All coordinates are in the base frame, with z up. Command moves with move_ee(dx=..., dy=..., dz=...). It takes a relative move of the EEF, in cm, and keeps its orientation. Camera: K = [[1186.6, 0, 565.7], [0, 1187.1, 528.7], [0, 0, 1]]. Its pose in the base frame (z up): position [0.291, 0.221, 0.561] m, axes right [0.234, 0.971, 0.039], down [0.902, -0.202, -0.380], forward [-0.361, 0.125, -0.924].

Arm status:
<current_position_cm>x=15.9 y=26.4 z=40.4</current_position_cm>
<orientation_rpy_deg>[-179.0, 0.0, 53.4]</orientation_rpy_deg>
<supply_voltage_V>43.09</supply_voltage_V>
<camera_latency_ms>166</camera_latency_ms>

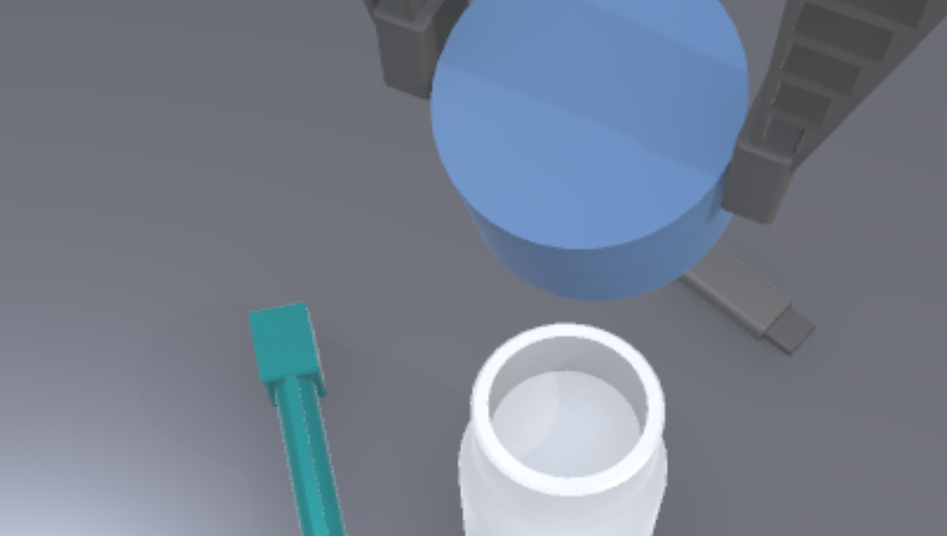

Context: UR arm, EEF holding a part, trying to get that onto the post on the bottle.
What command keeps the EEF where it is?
move_ee(dx=0.0, dy=0.0, dz=0.0)

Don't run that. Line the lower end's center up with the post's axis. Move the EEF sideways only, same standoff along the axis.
move_ee(dx=0.7, dy=-0.5, dz=0.0)
